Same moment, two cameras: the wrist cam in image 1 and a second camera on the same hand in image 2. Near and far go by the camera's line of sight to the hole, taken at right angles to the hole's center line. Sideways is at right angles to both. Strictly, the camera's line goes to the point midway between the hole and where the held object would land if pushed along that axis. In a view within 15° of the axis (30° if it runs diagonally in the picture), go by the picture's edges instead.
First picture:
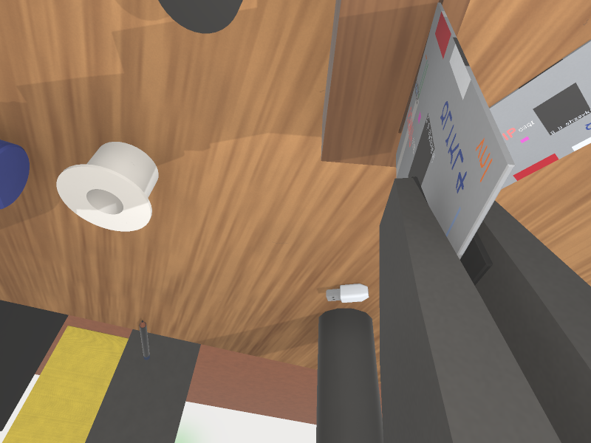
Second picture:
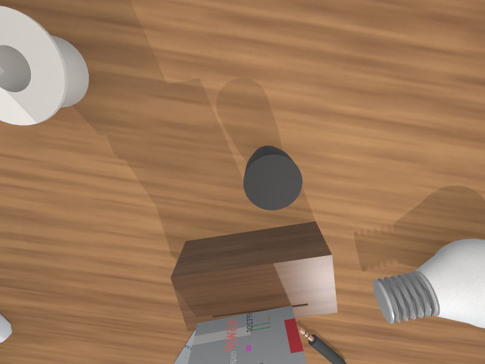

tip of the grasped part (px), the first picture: [414, 90]
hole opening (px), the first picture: [421, 63]
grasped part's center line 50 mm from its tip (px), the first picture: [425, 172]
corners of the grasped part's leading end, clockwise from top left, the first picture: [436, 7], [439, 7], [398, 152], [396, 151]
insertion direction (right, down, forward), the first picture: [0.07, -0.73, 0.68]
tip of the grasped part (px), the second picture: [244, 314]
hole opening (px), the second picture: [259, 310]
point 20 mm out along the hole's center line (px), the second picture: [261, 341]
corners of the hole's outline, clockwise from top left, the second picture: [214, 315], [306, 303], [306, 305], [214, 317]
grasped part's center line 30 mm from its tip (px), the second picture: [244, 358]
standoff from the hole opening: 1.4 mm
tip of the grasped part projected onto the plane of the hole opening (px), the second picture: [244, 312]
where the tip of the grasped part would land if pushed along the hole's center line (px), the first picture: [414, 88]

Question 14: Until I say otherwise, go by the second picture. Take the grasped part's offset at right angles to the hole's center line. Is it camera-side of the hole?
No.

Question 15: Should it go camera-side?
Yes.

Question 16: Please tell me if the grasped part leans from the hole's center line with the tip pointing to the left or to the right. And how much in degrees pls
left, 1°

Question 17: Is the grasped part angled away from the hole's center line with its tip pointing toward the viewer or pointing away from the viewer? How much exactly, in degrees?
away, 8°

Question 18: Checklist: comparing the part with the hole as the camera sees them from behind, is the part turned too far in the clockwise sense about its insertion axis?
No

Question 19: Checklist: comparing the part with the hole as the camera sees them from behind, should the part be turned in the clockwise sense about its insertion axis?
Yes

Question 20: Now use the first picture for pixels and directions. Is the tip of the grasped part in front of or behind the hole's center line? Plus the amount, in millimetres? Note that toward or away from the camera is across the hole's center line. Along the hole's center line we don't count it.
behind, 7.3 mm

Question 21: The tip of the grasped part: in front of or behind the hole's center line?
behind

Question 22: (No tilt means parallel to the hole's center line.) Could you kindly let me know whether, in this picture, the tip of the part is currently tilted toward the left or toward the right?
The tip is tilted toward the right.

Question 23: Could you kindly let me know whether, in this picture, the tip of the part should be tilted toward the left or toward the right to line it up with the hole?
The tip should be tilted toward the left.
